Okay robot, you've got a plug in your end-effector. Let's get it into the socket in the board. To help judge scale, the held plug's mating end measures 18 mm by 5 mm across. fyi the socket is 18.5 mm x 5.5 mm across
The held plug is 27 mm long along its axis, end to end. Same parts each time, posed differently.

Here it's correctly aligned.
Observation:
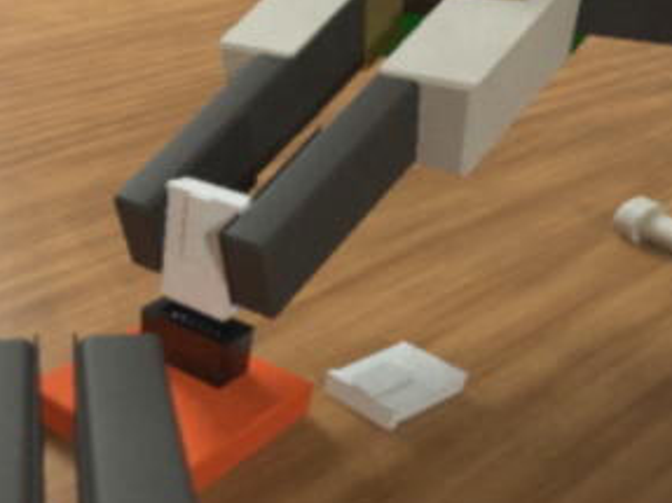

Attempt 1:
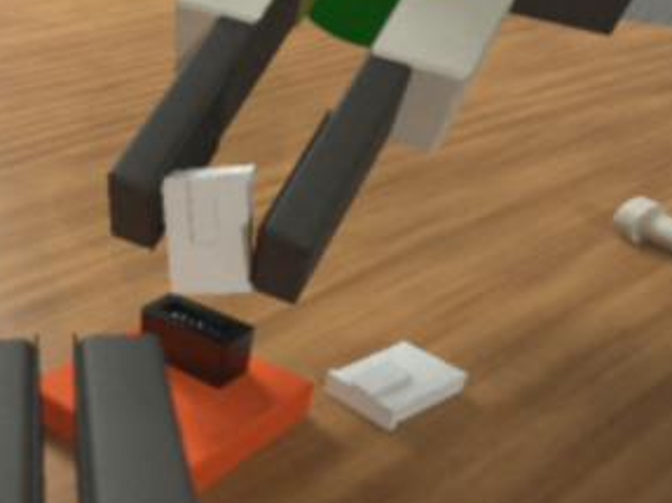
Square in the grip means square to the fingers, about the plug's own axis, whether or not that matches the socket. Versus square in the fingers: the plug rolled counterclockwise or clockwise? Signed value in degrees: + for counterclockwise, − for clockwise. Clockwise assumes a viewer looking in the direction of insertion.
8
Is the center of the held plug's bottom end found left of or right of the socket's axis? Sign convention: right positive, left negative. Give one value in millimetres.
3
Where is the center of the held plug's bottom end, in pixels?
(212, 290)

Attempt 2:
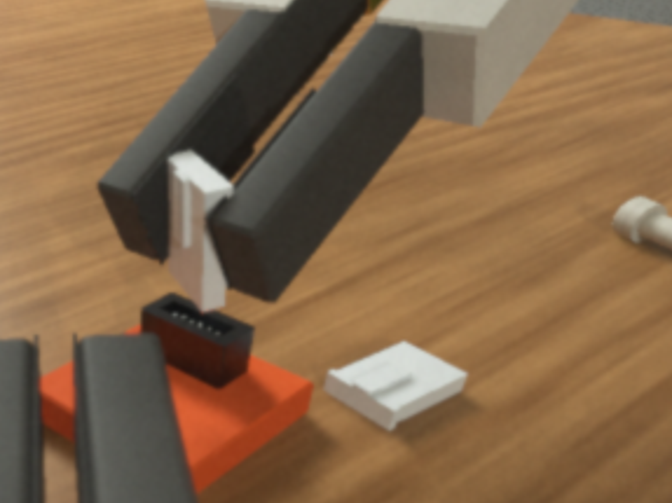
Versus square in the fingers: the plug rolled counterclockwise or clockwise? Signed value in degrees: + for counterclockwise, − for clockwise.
-28
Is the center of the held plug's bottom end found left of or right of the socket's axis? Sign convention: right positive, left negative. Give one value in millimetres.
-1
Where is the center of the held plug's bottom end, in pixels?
(195, 289)

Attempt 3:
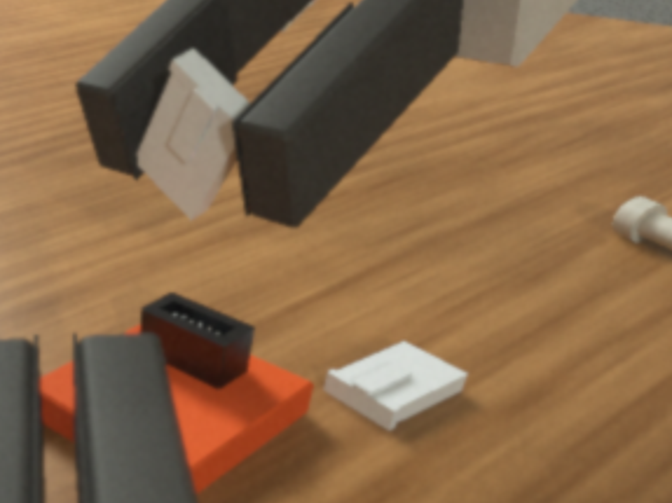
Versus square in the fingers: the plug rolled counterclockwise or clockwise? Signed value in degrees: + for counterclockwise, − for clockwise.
-3
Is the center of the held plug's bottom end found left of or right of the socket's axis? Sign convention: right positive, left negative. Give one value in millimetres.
-8
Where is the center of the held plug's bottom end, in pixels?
(170, 186)

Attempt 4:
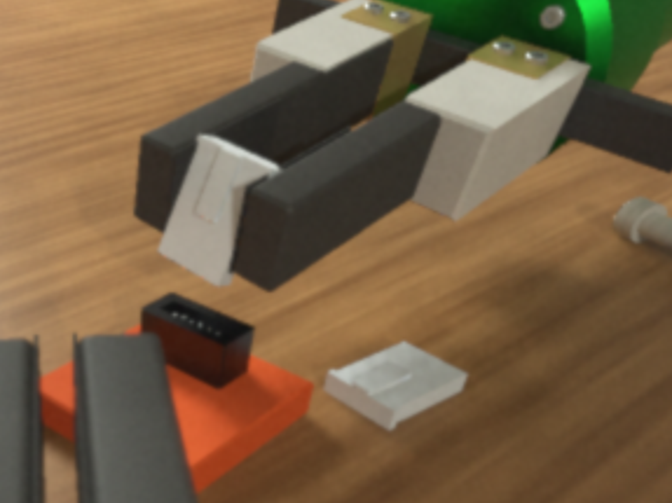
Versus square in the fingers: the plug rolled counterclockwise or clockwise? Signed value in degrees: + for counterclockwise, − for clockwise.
0
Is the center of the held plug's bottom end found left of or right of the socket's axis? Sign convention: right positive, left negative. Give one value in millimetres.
-2
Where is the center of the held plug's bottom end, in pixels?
(192, 268)

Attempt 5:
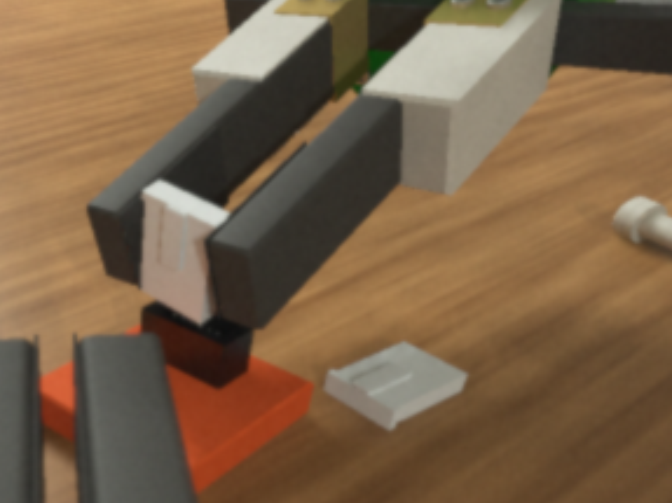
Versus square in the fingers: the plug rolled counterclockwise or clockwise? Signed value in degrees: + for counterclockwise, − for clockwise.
-1
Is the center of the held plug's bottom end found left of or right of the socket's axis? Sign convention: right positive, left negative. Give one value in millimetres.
-5
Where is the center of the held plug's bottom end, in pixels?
(176, 302)

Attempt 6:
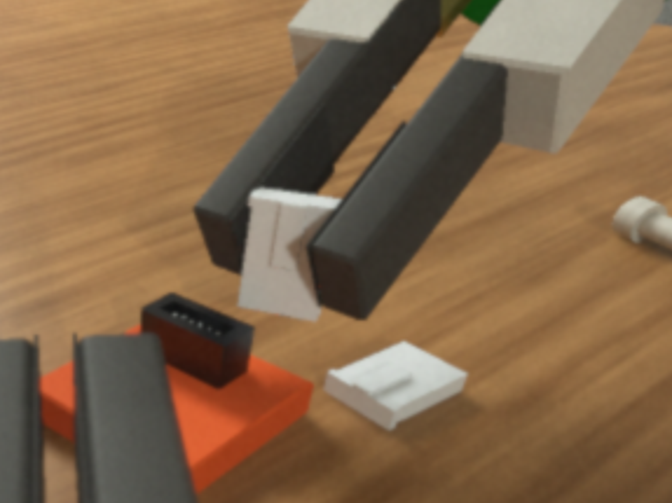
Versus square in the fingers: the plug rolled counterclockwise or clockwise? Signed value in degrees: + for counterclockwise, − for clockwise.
20
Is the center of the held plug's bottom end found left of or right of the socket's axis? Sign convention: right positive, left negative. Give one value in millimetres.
18
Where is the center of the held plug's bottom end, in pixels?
(278, 309)

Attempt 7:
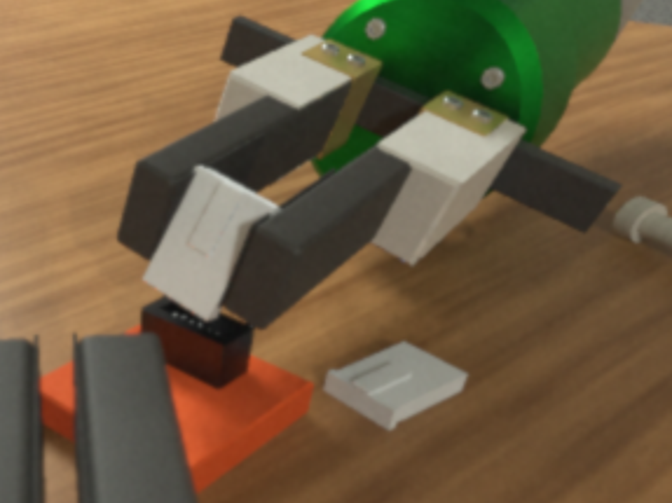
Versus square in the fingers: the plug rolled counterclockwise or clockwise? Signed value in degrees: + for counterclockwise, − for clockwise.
0
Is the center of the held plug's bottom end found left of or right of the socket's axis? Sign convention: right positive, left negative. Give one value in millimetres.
-5
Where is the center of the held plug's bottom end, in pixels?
(178, 299)
